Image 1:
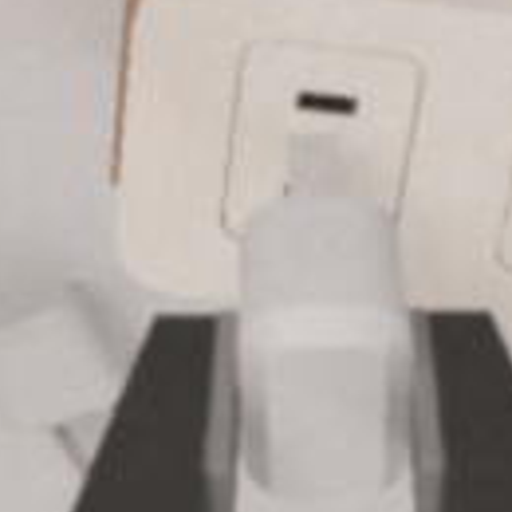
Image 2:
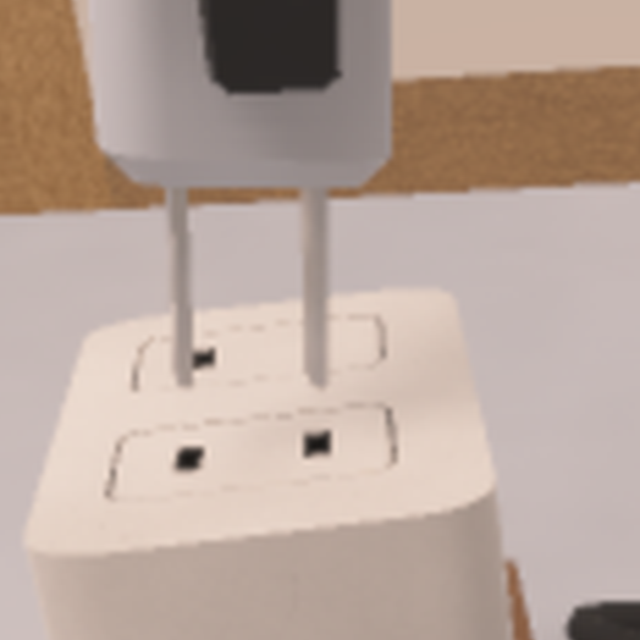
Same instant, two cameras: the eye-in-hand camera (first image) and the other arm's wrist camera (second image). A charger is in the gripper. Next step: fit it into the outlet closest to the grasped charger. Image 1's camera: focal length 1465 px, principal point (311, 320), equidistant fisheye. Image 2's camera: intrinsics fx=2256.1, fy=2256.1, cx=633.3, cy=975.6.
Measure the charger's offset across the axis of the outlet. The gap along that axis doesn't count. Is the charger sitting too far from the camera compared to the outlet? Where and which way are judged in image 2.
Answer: No
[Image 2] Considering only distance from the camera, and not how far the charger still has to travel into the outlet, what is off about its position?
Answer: It is too close to the camera
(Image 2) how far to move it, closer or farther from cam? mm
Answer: farther, 0.8 mm
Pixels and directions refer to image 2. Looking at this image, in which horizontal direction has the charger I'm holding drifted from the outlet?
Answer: To the right.
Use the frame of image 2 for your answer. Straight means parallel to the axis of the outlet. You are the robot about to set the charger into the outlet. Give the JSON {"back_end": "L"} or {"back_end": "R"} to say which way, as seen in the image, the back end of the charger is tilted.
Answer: {"back_end": "R"}
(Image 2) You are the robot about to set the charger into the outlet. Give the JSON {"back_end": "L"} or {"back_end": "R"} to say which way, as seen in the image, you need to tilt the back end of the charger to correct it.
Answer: {"back_end": "L"}
